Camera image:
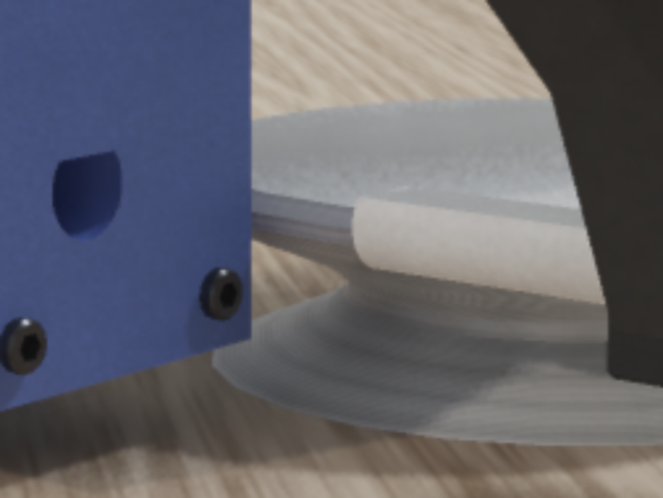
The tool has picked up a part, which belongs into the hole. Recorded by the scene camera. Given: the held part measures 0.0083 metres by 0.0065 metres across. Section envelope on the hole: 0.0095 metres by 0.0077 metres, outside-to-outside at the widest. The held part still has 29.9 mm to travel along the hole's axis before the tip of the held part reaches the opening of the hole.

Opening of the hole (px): (87, 188)
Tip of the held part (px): (382, 219)
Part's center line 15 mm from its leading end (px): (533, 240)
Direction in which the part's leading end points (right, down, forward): [-0.77, -0.16, 0.62]
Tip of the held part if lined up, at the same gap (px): (356, 227)
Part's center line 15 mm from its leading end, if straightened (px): (533, 240)
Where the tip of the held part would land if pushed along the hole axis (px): (113, 181)
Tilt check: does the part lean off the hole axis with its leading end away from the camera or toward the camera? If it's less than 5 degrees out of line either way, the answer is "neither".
neither
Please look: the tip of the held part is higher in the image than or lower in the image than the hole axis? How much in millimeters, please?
Higher, 0.9 mm
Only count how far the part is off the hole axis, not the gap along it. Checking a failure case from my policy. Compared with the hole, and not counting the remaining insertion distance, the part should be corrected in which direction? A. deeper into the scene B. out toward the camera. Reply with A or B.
B
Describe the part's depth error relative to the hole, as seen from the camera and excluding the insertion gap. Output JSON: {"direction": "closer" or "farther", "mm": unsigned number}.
{"direction": "farther", "mm": 3.4}
